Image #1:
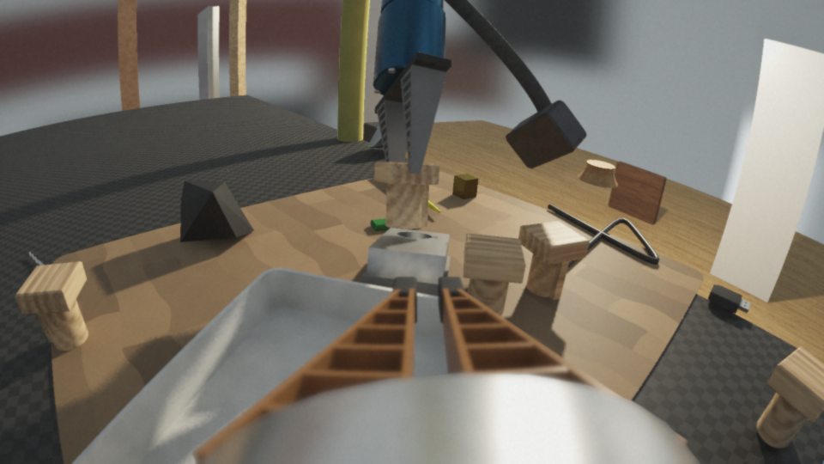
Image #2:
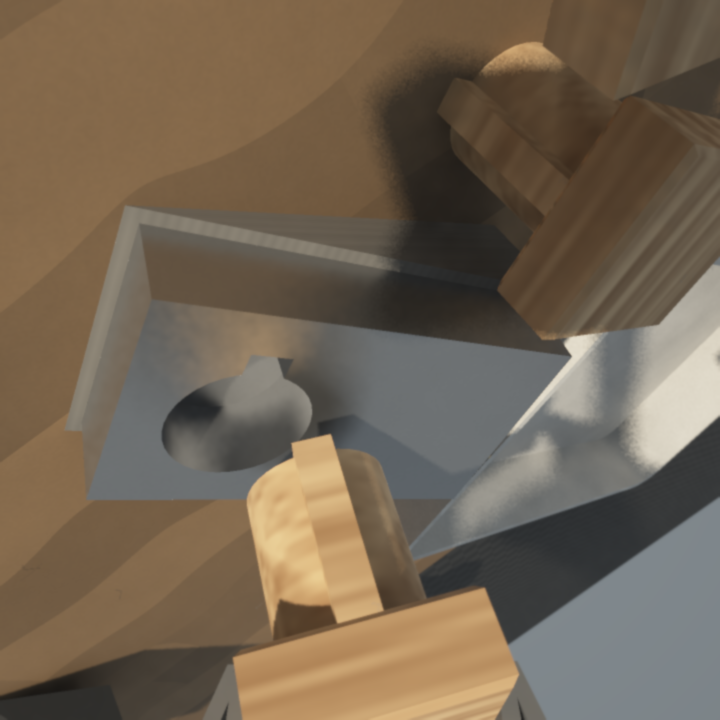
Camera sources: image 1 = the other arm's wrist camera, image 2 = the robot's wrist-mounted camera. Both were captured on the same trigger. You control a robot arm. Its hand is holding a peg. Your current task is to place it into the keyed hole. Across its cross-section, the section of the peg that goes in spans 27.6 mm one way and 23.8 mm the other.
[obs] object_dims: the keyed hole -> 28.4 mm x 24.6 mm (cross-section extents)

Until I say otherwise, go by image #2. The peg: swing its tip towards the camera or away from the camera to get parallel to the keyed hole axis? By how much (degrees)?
2.2 deg away
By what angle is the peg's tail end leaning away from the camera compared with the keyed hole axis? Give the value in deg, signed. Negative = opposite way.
+2.2
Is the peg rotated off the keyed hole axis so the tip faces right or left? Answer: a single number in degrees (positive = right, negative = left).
+1.9
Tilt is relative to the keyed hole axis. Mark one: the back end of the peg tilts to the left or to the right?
left
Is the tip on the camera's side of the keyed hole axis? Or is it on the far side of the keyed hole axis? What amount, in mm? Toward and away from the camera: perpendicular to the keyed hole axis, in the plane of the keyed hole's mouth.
12.8 mm to the far side
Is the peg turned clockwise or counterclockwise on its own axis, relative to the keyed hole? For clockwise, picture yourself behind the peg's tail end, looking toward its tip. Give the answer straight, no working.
Counterclockwise
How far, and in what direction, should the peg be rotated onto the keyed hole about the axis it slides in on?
26.4 degrees clockwise
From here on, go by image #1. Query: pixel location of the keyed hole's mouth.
(414, 235)
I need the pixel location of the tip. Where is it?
(403, 226)
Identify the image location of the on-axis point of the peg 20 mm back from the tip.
(404, 196)
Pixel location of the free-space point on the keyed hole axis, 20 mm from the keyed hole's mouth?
(417, 206)
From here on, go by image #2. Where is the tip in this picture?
(316, 489)
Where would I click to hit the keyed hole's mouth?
(239, 426)
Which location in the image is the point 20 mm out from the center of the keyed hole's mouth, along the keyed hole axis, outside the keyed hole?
(264, 532)
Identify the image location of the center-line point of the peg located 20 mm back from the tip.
(345, 600)
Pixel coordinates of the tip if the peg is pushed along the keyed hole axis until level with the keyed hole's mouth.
(304, 453)
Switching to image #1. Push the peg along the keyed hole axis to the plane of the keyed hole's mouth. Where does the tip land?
(402, 237)
